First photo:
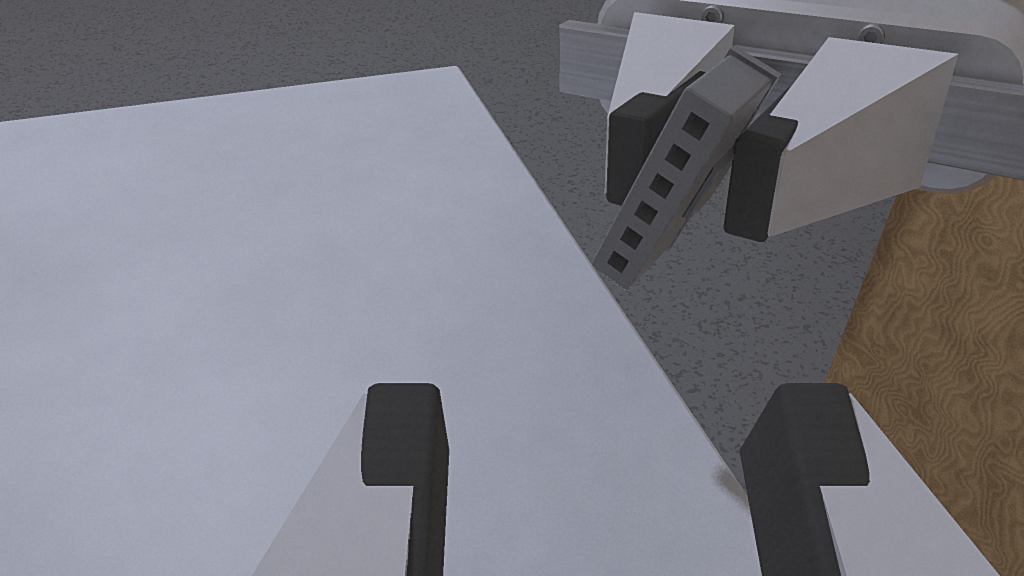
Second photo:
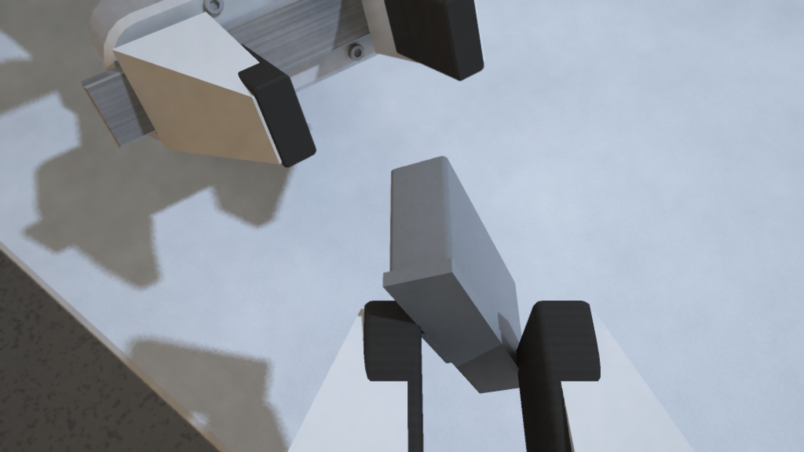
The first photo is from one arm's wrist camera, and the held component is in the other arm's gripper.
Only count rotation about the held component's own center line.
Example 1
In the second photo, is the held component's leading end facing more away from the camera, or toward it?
away
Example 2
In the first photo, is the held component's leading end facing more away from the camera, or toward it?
toward
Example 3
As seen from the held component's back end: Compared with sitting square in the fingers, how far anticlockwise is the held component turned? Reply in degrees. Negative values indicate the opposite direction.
23
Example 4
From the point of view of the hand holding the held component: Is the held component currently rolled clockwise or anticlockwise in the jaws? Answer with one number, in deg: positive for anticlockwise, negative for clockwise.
23
